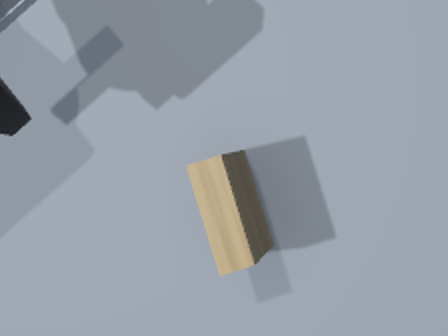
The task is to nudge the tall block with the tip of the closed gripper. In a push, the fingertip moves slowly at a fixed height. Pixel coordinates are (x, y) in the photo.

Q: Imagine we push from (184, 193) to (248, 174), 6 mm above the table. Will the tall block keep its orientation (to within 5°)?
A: No.

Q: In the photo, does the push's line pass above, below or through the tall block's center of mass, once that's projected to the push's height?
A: Above it

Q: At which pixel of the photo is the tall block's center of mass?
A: (233, 208)

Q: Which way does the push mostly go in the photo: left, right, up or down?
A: right
